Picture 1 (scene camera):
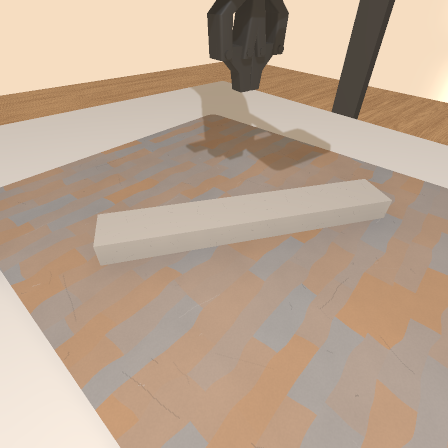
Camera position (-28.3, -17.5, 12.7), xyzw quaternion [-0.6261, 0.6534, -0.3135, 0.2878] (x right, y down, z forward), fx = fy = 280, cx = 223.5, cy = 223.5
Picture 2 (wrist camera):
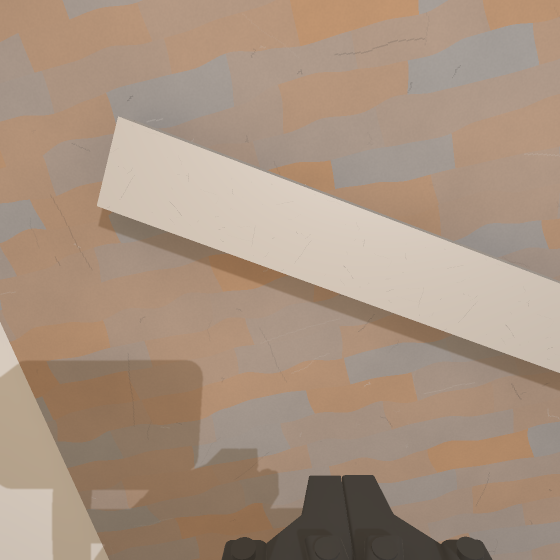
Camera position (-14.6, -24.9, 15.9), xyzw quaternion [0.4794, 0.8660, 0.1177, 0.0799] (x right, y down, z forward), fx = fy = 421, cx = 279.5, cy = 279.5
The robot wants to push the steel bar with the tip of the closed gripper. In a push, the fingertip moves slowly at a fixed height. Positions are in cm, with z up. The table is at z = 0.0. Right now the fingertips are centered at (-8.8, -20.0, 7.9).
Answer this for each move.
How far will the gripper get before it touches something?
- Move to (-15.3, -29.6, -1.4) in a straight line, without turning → About 10.2 cm
